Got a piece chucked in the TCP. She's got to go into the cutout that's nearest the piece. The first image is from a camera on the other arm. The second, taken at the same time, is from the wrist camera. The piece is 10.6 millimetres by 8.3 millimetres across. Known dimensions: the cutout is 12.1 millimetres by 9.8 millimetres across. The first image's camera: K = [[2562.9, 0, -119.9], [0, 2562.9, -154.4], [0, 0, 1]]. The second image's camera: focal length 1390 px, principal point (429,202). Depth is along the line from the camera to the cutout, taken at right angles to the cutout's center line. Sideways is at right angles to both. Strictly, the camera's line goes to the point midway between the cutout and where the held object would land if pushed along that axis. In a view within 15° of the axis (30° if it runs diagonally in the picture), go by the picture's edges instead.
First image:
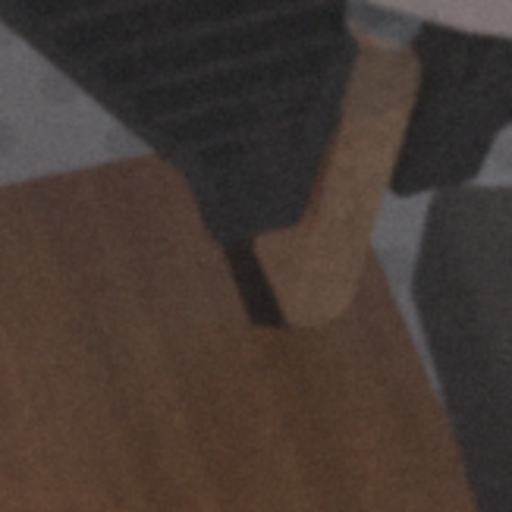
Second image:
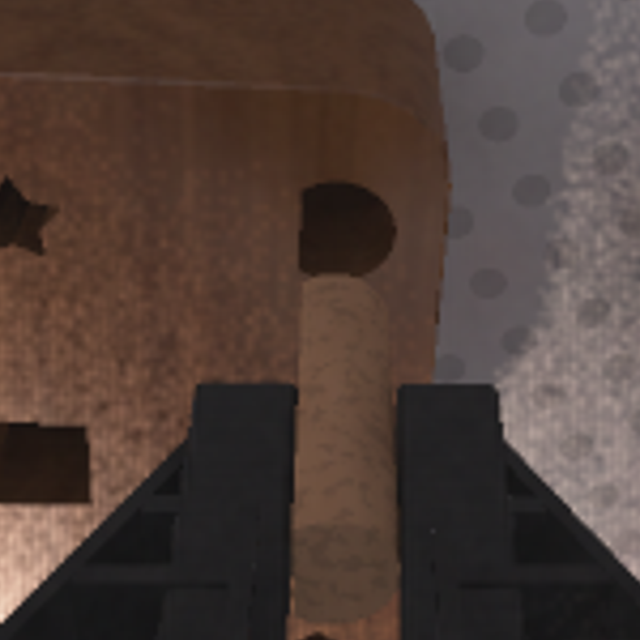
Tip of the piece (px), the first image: (300,276)
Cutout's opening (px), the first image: (270,273)
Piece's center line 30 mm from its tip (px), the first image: (348,97)
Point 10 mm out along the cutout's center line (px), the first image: (284,223)
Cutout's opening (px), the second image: (336,232)
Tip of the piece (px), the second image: (334,319)
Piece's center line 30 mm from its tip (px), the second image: (332,531)
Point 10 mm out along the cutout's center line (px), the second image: (335,289)
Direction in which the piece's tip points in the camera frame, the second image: [-0.06, -0.49, 0.87]
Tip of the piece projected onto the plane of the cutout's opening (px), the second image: (334,272)
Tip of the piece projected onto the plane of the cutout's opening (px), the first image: (287,317)
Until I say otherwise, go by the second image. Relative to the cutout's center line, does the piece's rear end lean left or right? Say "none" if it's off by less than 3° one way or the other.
none
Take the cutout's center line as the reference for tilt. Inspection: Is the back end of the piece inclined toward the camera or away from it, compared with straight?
The back end is inclined 2.5° toward the camera.
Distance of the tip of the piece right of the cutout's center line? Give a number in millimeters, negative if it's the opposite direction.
-0.1
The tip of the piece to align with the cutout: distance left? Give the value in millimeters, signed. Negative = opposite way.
-0.1
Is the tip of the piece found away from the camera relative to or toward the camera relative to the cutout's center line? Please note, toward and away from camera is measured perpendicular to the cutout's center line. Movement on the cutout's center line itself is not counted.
Away
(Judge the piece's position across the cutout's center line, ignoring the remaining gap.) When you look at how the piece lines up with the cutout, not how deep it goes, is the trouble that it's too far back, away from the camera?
Yes
